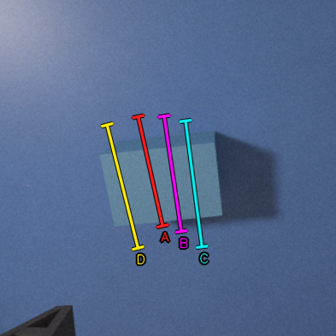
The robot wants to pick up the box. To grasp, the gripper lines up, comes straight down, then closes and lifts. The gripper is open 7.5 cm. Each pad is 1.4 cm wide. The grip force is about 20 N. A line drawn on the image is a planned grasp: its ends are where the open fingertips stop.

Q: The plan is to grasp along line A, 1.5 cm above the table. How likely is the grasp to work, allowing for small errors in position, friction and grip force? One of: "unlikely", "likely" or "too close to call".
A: likely
